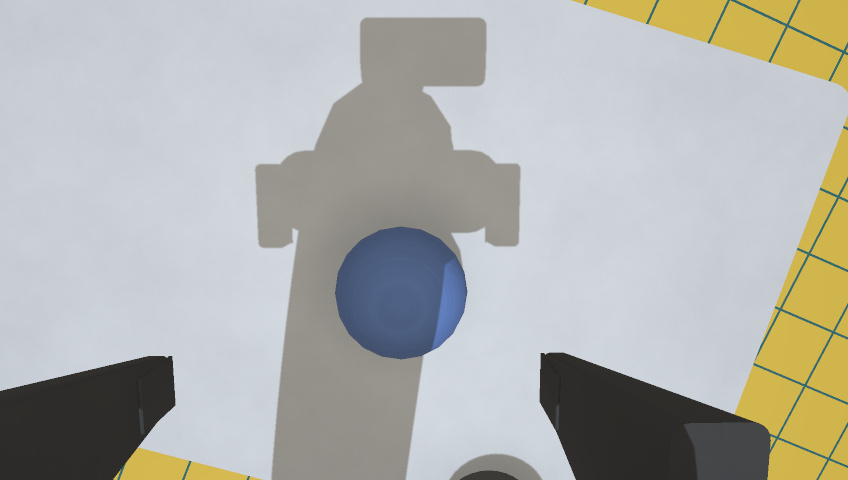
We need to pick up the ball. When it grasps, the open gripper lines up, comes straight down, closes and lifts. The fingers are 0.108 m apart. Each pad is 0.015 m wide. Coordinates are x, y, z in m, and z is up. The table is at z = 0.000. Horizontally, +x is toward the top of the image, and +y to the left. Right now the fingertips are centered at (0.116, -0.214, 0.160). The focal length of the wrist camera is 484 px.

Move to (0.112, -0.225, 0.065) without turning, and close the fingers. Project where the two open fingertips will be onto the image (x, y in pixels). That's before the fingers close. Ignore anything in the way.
(294, 308) and (513, 306)

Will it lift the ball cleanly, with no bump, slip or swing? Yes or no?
No

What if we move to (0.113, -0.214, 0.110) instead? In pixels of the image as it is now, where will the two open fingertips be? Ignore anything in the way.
(237, 336) and (508, 334)

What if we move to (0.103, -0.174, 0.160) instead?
(40, 422) and (404, 418)

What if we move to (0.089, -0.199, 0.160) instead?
(131, 467) and (489, 463)

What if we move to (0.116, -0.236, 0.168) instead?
(239, 390) and (622, 387)
